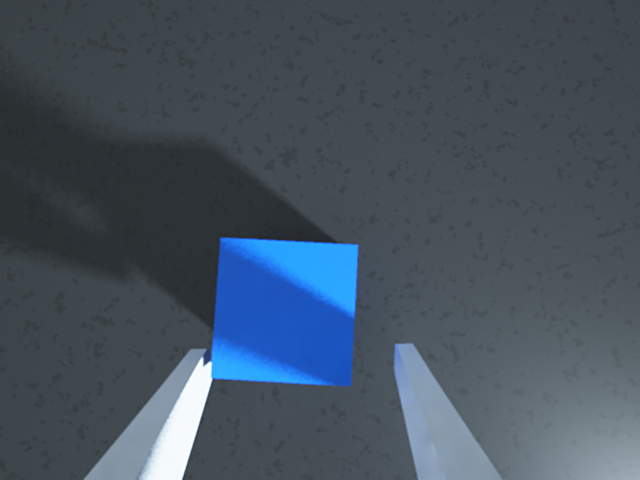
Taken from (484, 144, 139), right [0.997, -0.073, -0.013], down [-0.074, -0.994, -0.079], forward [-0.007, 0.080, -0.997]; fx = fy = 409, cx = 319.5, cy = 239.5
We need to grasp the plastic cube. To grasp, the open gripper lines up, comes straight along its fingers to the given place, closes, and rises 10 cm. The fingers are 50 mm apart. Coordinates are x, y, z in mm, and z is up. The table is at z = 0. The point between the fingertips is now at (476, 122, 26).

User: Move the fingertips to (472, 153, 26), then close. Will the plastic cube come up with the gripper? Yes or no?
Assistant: Yes
